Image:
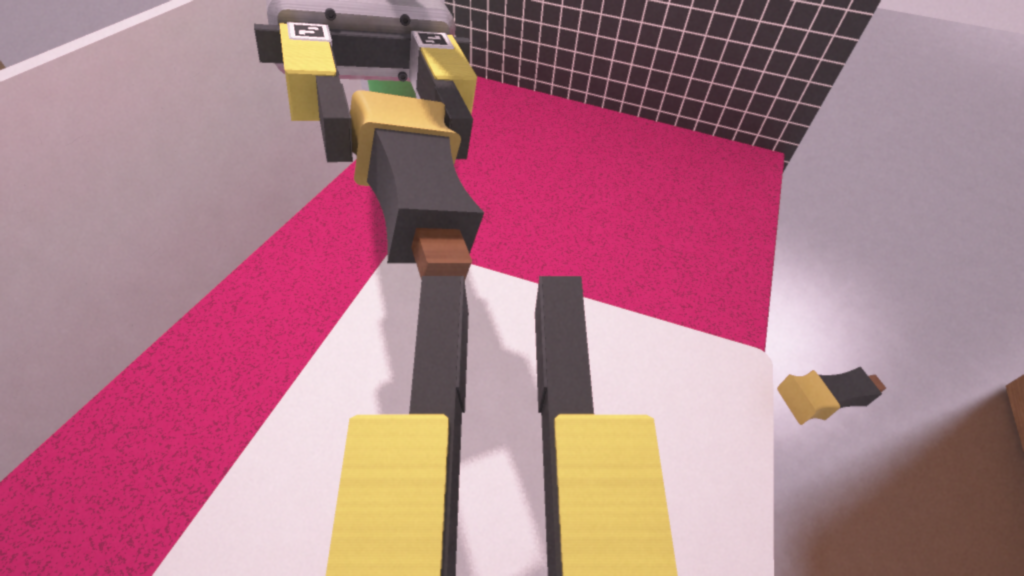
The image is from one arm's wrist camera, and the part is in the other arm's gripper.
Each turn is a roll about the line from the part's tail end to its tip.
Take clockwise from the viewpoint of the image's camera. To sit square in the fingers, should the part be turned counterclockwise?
Yes
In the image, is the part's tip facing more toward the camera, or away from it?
Toward
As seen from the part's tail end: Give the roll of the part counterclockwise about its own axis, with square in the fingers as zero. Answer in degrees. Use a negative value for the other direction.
8
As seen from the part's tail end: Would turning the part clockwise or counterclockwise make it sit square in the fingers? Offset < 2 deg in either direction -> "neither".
Clockwise
